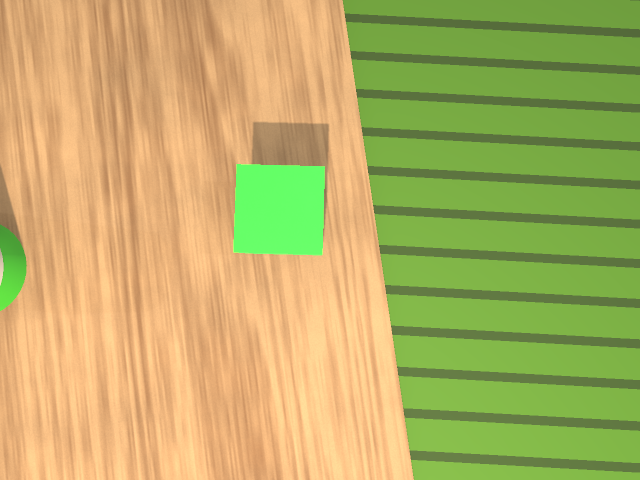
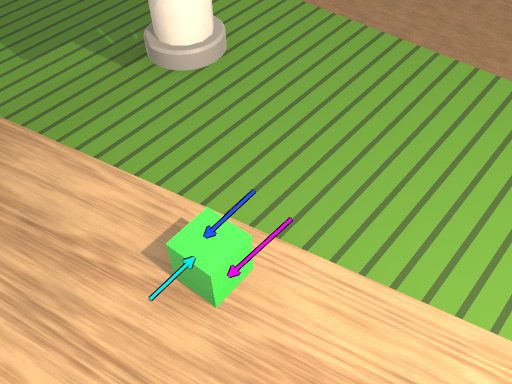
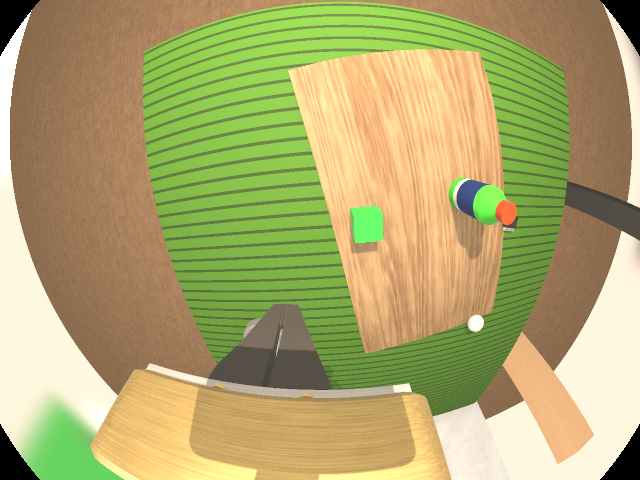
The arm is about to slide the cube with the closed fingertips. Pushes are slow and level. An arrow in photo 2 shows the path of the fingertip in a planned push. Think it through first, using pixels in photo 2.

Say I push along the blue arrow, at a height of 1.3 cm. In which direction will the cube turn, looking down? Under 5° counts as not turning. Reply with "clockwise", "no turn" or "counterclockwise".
Center of mass: (211, 256)
Path: (253, 191) to (205, 235)
Looking along the push, its line passes 2.0 cm right of the center of mass.
Pushing on the right turns it counterclockwise.
Answer: counterclockwise
